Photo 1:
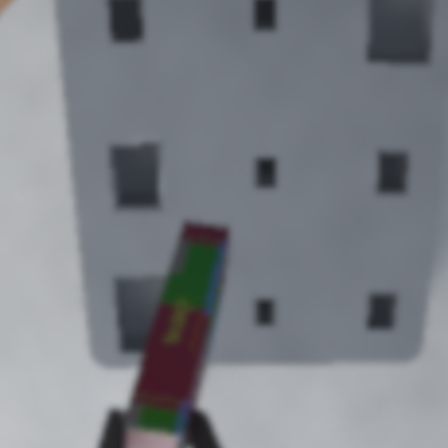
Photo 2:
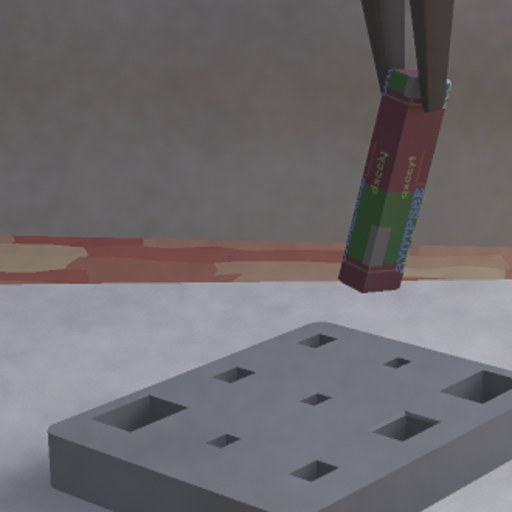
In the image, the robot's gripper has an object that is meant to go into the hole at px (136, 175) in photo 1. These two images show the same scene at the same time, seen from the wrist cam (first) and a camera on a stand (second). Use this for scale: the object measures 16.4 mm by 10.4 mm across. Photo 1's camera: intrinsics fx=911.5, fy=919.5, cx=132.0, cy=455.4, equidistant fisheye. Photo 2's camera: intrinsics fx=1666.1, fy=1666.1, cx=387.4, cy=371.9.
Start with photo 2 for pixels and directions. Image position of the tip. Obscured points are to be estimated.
(368, 286)
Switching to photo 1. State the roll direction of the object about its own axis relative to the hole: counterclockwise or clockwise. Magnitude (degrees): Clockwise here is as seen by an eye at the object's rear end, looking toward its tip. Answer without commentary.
clockwise, 5.9 degrees
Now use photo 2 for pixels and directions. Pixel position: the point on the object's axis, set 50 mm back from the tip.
(408, 123)
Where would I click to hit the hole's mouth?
(403, 425)
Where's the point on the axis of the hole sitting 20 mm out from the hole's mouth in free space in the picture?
(405, 362)
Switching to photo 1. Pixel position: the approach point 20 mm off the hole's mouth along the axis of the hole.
(132, 205)
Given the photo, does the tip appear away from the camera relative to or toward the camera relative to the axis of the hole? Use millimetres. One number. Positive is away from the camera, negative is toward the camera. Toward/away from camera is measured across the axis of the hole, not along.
3
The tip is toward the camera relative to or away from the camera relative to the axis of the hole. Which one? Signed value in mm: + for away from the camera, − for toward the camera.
3
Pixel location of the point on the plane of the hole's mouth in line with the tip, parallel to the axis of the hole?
(202, 187)
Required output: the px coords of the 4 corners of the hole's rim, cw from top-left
(111, 144), (157, 142), (161, 206), (116, 207)
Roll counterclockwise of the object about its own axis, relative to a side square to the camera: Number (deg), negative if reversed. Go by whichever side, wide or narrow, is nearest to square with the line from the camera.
8.2
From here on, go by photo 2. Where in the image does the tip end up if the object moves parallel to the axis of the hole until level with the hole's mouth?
(366, 408)
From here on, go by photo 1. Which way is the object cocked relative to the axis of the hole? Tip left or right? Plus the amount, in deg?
right, 8.9 degrees
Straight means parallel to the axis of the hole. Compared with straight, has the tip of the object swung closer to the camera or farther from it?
closer
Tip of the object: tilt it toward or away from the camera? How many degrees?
Away, 9.0°
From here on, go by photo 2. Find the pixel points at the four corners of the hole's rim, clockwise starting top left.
(369, 430), (405, 412), (437, 421), (402, 439)
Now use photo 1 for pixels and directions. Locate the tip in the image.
(205, 252)
